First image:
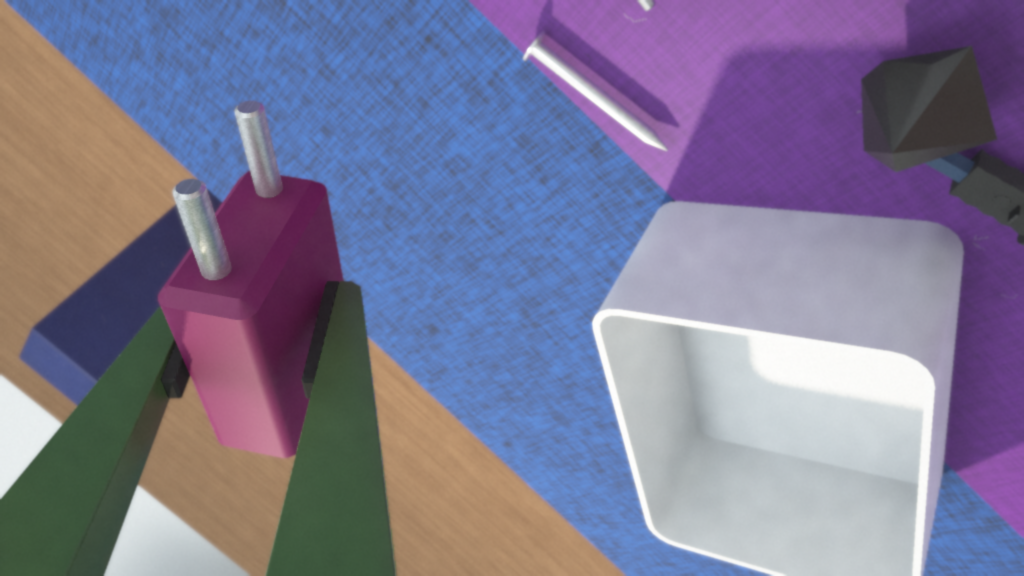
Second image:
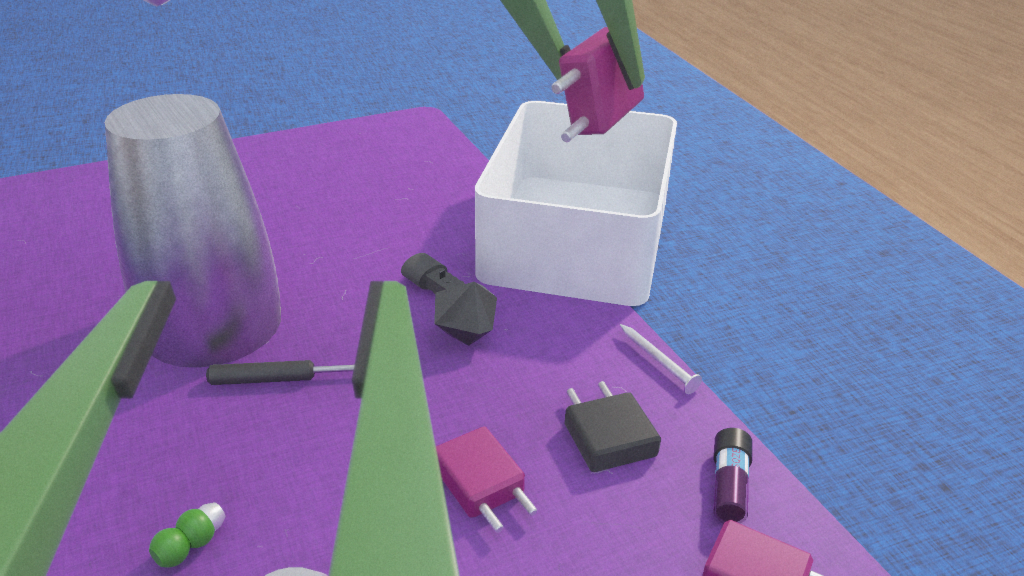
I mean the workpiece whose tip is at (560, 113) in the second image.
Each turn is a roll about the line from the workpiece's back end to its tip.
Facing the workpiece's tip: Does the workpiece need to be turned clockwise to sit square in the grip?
No
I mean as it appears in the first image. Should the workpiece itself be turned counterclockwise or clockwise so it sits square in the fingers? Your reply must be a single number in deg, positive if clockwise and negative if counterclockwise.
-13
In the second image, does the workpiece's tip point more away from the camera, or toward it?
Toward
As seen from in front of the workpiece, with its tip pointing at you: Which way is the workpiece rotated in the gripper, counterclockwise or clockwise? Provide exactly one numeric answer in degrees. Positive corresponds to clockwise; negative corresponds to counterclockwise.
13
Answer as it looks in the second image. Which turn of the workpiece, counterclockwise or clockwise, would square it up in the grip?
Counterclockwise
